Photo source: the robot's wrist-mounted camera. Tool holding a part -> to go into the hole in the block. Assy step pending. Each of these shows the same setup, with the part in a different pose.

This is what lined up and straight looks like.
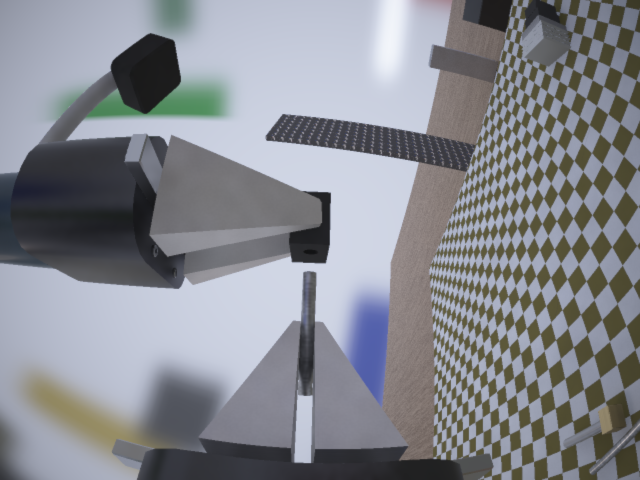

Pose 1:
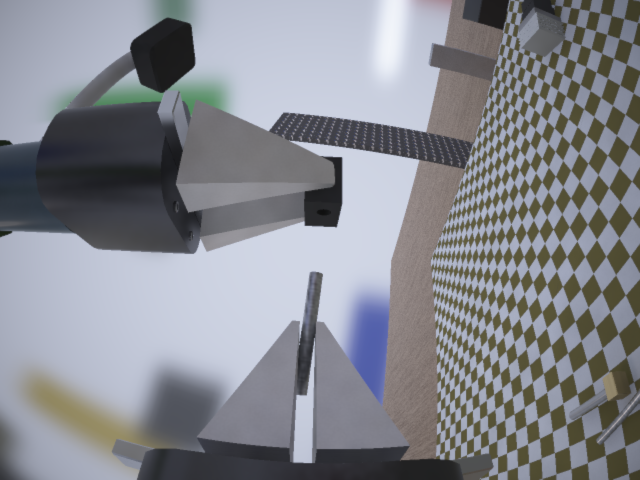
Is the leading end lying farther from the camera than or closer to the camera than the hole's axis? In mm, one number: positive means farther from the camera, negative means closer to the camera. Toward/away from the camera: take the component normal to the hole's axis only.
-0.6
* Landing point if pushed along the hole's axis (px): [318, 211]

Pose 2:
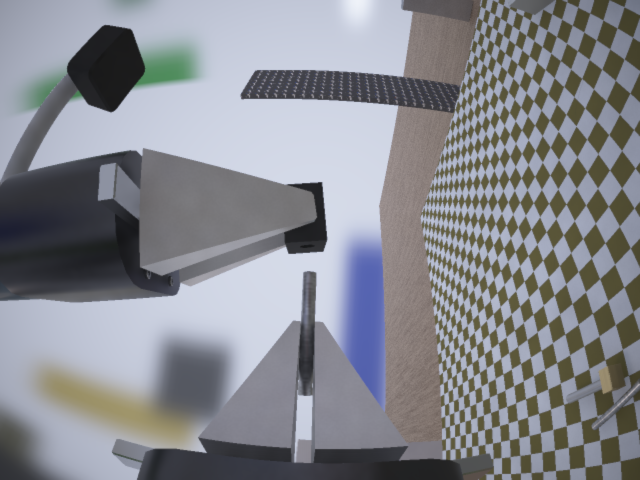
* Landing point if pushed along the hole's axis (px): [307, 247]
